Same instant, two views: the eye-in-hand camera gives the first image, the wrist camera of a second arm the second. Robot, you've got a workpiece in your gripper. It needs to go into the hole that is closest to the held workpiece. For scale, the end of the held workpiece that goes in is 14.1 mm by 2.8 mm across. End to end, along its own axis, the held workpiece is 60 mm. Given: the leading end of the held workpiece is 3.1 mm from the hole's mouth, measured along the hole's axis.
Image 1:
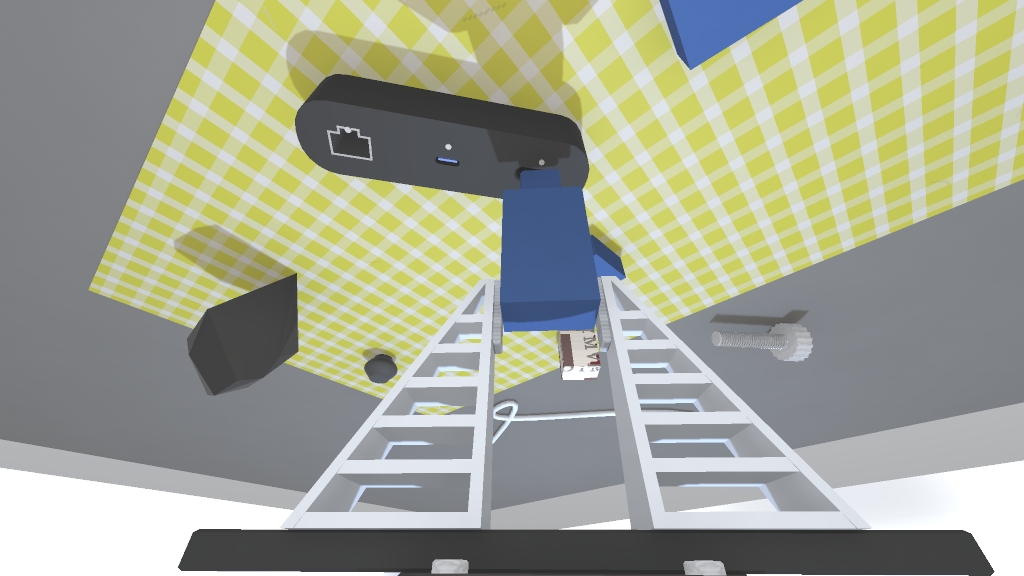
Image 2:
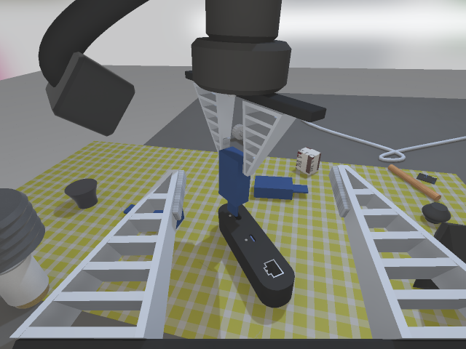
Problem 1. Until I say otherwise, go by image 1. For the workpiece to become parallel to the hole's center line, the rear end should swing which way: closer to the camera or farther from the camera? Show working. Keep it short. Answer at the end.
If it were straight, the workpiece would be seen about 32° from end-on
It's seen about 36° from end-on
Its rear end leans 36 - 32 = 4° farther from the camera, so its tip points closer to the camera
Final answer: closer
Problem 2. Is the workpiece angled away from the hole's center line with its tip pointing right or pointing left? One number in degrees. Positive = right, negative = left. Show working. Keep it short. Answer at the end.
Tip at (540, 173)
50 mm back along its center line: (547, 285)
If it were straight, that would be at (550, 277)
The difference has a component of 4.0 px left
At about 3.73 px/mm, that's 4.0 / 3.73 = 1.1 mm
Its rear end leans asin(1.1 / 50) = 1° that way, so its tip points right
Final answer: 1
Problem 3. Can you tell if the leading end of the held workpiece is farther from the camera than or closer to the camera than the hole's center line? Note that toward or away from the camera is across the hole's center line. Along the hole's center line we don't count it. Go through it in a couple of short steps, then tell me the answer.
Image 1: tip at (540, 173), hole at (537, 176)
Image 2: tip at (232, 212), hole at (235, 214)
Let g be the gap along the axis, d the offset away from image 1's camera, and s the offset to the right in image 1
s ≈ 0.9 mm
In image 1 it looks -1.0 mm out along the axis: 0.54 g + 0.84 d - 0.01 s = -1.0
In image 2 it looks -3.0 mm across the axis (right is positive): 0.74 d - 0.67 s = -3.0
Solving: g = 3.2 mm, d = -3.2 mm
Final answer: closer
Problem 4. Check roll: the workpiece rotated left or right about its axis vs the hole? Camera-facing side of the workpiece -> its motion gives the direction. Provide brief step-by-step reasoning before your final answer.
Across its tip, its midline runs from (521, 174) to (558, 172)
Matched to the hole, that would run from (521, 170) to (557, 176)
So it's rolled about 14° left
Final answer: left
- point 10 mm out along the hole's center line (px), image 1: (539, 192)
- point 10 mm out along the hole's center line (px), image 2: (235, 205)
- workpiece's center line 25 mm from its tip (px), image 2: (233, 190)
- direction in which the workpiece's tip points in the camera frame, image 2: [-0.04, 0.86, 0.51]
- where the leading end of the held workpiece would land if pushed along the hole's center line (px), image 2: (232, 215)
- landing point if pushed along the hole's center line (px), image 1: (539, 168)
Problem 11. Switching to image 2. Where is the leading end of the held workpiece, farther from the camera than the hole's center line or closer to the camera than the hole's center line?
closer
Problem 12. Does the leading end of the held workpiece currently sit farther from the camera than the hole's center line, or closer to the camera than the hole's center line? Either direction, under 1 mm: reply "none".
closer
